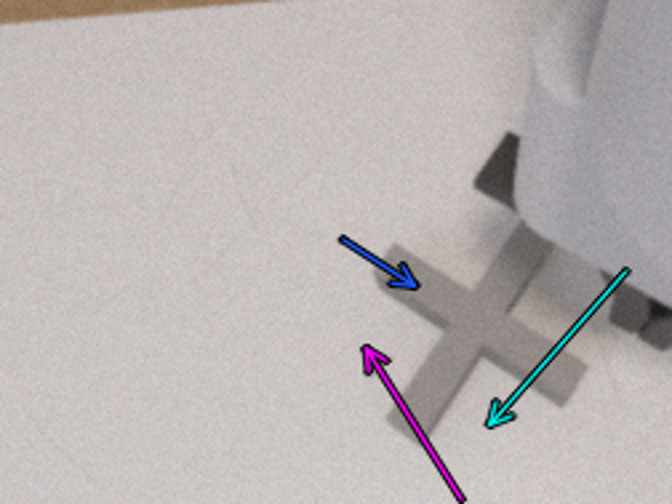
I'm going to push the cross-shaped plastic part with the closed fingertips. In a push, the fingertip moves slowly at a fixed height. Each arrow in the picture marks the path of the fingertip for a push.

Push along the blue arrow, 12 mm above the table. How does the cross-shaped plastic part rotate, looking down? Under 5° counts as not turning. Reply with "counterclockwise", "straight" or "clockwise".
straight
